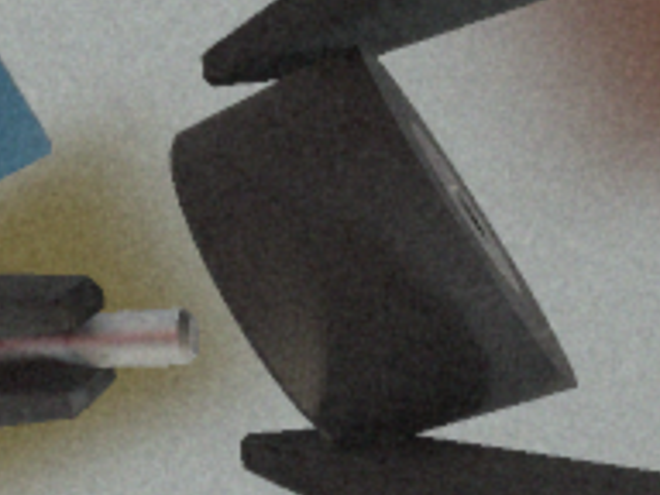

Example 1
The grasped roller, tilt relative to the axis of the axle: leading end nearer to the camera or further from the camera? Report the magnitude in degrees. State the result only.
2° further
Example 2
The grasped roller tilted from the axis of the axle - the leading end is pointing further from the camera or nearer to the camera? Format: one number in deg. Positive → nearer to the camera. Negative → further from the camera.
-2
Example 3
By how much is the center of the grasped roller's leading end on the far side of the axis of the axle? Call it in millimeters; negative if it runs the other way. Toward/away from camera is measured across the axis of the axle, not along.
-4
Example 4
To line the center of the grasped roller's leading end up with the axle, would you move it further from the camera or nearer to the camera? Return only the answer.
Further
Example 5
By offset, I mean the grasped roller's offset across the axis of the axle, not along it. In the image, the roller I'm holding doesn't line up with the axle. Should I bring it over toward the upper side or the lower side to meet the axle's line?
lower
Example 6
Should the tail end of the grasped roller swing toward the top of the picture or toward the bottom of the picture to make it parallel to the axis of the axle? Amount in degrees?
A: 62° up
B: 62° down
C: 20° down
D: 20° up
C
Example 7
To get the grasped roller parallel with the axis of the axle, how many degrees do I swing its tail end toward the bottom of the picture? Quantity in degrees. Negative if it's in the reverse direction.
20
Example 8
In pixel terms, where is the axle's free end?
(194, 335)
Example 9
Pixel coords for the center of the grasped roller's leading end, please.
(262, 286)
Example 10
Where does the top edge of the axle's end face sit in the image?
(192, 315)
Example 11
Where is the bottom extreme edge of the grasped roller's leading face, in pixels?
(352, 452)
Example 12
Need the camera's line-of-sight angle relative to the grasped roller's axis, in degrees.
79
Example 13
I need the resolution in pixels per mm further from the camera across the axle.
2.3
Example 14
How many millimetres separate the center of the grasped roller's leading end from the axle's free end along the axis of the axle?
8 mm
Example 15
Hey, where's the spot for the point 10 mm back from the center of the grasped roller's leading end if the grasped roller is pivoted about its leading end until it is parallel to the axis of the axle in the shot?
(378, 278)
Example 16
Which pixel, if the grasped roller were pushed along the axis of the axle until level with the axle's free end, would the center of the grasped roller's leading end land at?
(182, 292)
